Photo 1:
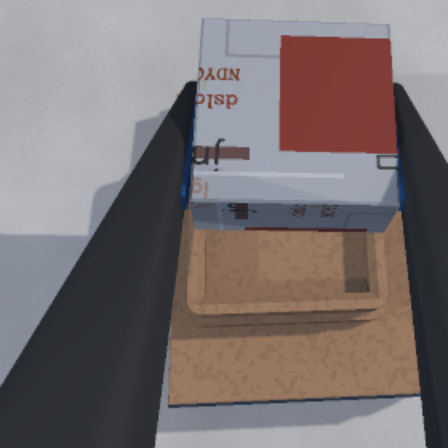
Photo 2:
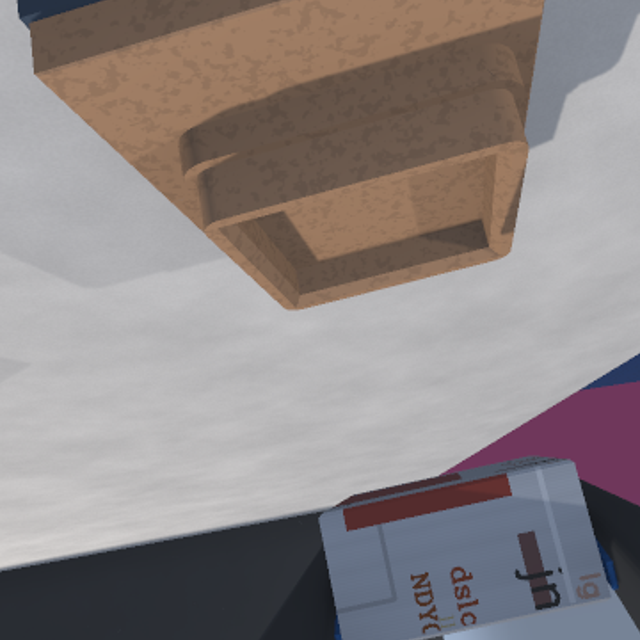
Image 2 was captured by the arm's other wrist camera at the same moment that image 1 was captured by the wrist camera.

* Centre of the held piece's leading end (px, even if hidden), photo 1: (291, 143)
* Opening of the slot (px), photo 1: (285, 211)
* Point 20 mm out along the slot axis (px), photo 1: (289, 193)
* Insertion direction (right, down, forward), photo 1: [-0.07, 0.39, 0.92]
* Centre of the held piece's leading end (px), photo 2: (442, 480)
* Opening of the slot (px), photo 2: (382, 244)
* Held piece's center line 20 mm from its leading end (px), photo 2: (468, 593)
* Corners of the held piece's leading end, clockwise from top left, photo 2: (321, 513), (352, 494), (530, 455), (569, 459)
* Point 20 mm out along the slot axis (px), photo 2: (405, 342)
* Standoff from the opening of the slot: 45.6 mm
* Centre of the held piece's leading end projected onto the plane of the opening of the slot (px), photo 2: (388, 252)
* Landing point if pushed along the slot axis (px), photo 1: (283, 193)

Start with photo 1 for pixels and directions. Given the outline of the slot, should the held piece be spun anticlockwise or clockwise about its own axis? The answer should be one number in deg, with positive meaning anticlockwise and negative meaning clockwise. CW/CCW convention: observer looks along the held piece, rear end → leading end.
2

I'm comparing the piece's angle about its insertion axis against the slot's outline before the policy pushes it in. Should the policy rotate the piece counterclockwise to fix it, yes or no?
Yes.

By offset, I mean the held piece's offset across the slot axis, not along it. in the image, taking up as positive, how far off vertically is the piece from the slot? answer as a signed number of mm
+4.9 mm

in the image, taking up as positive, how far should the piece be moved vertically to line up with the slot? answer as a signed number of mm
-4.9 mm

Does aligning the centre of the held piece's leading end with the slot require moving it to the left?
No

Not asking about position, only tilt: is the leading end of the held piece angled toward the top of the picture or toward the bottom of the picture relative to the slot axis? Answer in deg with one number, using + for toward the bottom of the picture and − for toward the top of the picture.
4

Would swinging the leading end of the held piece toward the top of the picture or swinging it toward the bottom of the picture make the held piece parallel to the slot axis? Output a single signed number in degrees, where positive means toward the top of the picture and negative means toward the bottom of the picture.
4
